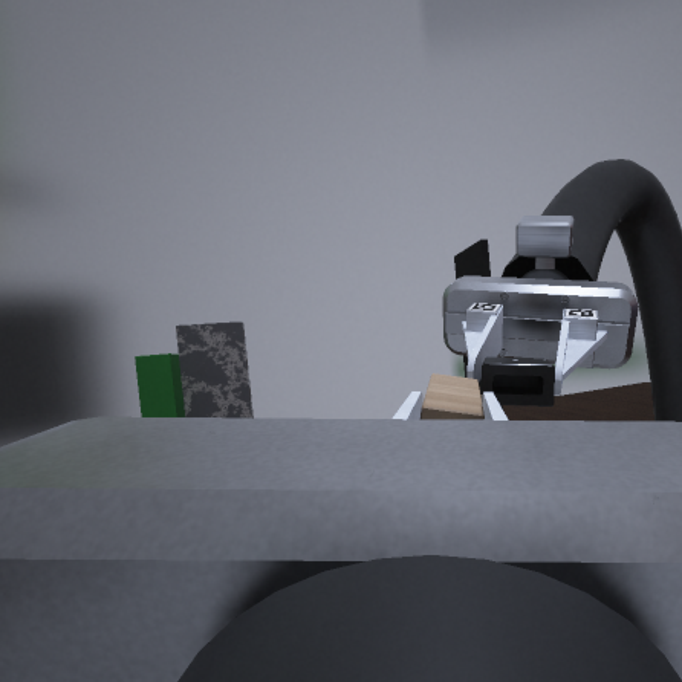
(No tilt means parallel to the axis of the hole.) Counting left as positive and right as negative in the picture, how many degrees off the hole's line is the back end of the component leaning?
-5.2°
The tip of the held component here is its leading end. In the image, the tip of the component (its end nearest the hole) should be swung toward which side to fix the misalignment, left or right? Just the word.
right
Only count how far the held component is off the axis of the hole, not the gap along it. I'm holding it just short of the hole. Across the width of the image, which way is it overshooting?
To the left.
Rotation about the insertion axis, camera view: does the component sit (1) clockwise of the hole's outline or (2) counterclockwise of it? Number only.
1
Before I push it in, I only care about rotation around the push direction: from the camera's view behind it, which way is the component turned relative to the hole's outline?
Clockwise
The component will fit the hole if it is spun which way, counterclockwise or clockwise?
counterclockwise
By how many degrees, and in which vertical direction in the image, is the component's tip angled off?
6.2° up
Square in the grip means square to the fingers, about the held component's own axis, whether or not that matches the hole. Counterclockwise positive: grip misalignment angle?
-7.5°
